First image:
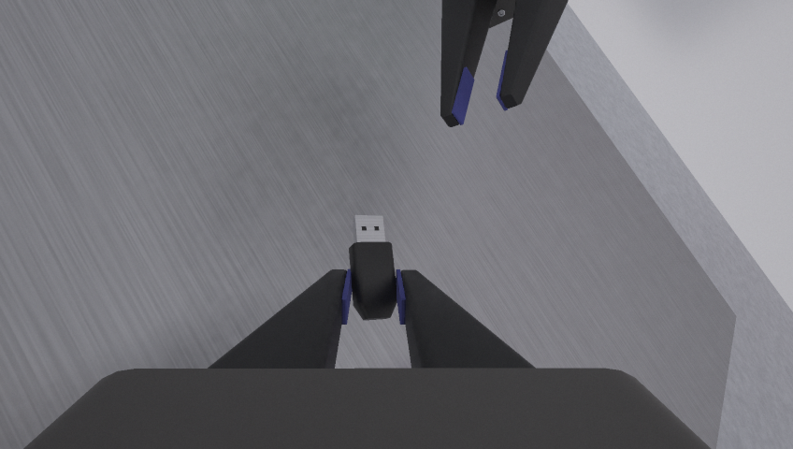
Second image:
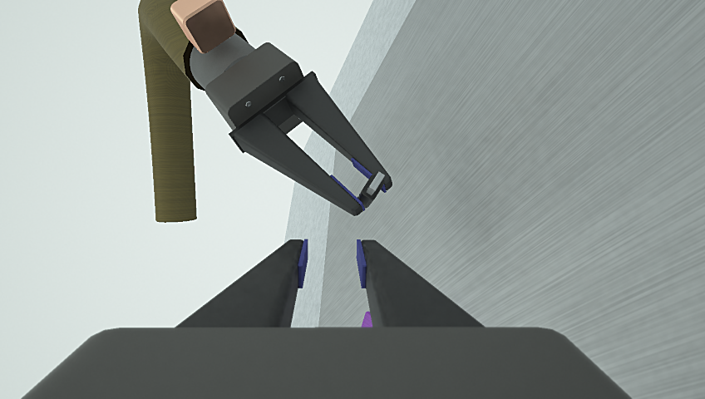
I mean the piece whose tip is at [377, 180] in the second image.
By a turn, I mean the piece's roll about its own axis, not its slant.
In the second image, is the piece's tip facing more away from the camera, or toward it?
toward
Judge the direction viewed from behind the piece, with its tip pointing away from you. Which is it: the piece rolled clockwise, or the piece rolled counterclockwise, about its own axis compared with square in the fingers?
clockwise
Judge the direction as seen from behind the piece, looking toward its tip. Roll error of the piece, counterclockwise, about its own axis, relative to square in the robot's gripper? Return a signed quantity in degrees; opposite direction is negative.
-17
